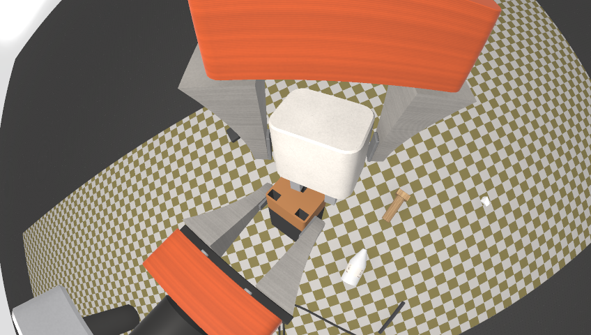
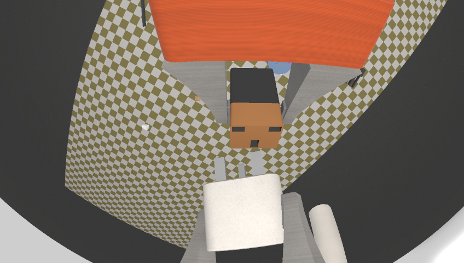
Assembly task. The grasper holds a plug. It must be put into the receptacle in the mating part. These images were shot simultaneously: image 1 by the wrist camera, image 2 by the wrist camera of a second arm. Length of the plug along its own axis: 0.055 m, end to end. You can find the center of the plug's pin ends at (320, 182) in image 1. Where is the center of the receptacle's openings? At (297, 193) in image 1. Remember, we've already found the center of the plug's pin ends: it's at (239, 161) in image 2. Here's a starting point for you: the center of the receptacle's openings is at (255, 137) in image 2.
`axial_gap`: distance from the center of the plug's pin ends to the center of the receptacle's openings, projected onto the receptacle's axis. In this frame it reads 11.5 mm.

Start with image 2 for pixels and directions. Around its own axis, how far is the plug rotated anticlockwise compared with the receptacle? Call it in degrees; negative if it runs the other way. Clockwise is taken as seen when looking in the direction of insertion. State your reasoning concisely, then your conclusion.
Across its leading end, its midline runs from (218, 164) to (261, 157)
Matched to the receptacle, that would run from (217, 163) to (261, 159)
So it's rolled about 11° anticlockwise
=> 11

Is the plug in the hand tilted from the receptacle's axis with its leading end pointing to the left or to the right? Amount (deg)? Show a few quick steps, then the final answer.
Leading end at (239, 161)
50 mm back along its center line: (249, 240)
If it were straight, that would be at (241, 240)
The difference has a component of 8.2 px to the right
At about 1.78 px/mm, that's 8.2 / 1.78 = 4.6 mm
Its tail end leans asin(4.6 / 50) = 5° that way, so its leading end points to the left
=> Left, 5°

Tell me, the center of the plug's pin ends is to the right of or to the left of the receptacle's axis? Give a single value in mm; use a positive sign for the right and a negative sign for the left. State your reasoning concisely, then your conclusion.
Leading end at (239, 161), receptacle at (255, 137)
Gap along the axis ≈ 11.5 mm
Pushed straight in, it lands at (239, 145)
Its miss has a component of 16.2 px to the left
Scale that way ≈ 1.54 px/mm
Offset = 16.2 / 1.54 = 10.5 mm
=> -10.5

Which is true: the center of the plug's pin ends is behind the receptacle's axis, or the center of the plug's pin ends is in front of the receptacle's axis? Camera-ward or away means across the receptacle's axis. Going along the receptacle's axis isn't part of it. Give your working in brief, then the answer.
Image 2: leading end at (239, 161), receptacle at (255, 137)
Image 1: leading end at (320, 182), receptacle at (297, 193)
Let g be the gap along the axis, d the offset away from image 2's camera, and s the offset to the right in image 2
s ≈ -10.6 mm
In image 2 it looks 14.4 mm out along the axis: 0.85 g + 0.53 d + 0.02 s = 14.4
In image 1 it looks 13.8 mm across the axis (right is positive): 0.52 d - 0.86 s = 13.8
Solving: g = 11.6 mm, d = 9.0 mm
=> Behind

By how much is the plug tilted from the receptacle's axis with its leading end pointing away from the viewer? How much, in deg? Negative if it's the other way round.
-2
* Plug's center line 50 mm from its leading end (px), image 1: (322, 122)
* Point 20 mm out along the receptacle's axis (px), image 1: (297, 178)
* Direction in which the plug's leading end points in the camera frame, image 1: [0.05, 0.60, 0.80]
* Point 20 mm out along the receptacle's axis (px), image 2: (257, 166)
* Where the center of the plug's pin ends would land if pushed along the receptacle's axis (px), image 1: (318, 191)

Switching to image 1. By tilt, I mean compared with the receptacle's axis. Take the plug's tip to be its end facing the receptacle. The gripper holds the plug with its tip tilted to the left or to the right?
The tip is tilted to the right.

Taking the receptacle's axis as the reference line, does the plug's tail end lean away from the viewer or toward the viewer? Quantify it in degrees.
Away, 4°

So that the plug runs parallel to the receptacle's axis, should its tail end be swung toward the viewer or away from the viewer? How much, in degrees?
Toward, 4°
